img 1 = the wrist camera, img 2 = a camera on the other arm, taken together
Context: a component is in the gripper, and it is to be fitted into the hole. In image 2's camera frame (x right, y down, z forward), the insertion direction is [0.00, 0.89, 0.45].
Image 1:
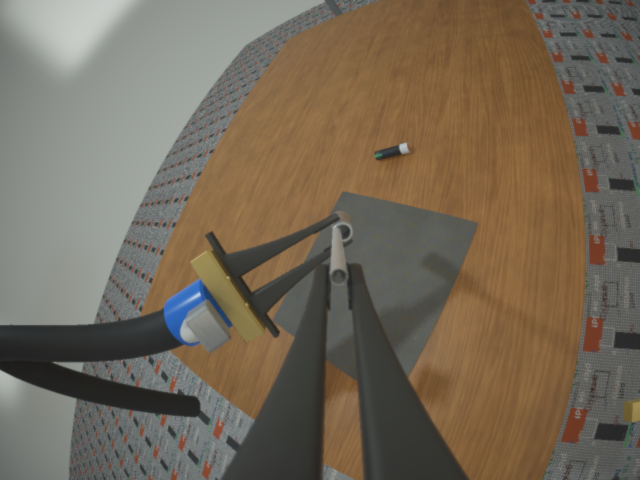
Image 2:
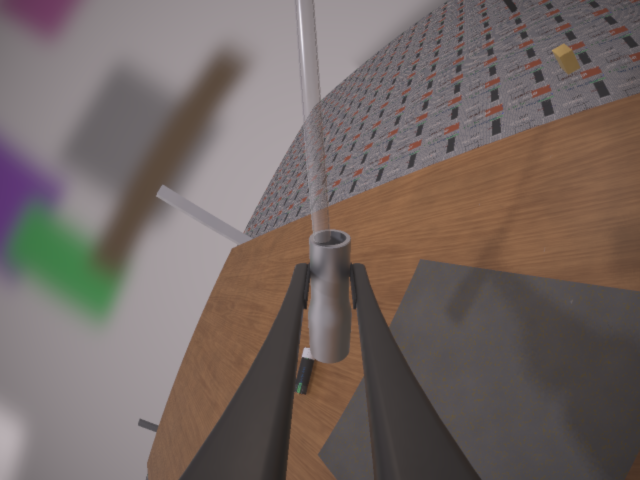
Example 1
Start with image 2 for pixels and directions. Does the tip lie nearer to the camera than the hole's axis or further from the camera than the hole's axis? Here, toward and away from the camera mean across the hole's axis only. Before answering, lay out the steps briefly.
Tip at (322, 239), hole at (330, 237)
Gap along the axis ≈ 1.6 mm
Pushed straight in, it lands at (322, 242)
Its miss has a component of 4.7 px nearer to the camera
Scale that way ≈ 1.01 px/mm
Offset = 4.7 / 1.01 = 4.7 mm
So: nearer

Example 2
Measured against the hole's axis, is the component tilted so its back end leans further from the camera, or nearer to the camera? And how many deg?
further, 1 degree

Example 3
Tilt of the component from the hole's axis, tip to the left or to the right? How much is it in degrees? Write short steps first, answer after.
Tip at (322, 239)
50 mm back along its center line: (312, 120)
If it were straight, that would be at (321, 120)
The difference has a component of 8.7 px to the left
At about 2.64 px/mm, that's 8.7 / 2.64 = 3.3 mm
Its back end leans asin(3.3 / 50) = 4° that way, so its tip points to the right
So: right, 4 degrees

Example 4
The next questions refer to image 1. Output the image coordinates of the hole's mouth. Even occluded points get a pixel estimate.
(342, 232)

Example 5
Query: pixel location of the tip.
(336, 231)

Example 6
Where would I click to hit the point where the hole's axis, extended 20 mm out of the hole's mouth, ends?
(343, 236)

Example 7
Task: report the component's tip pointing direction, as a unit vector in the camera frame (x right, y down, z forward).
[0.02, -0.16, 0.99]

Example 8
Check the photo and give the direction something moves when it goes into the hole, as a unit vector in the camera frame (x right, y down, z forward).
[0.00, -0.22, 0.97]

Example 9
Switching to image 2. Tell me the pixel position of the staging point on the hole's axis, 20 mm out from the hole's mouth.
(330, 194)

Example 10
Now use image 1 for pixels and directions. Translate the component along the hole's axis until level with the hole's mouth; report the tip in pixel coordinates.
(336, 231)
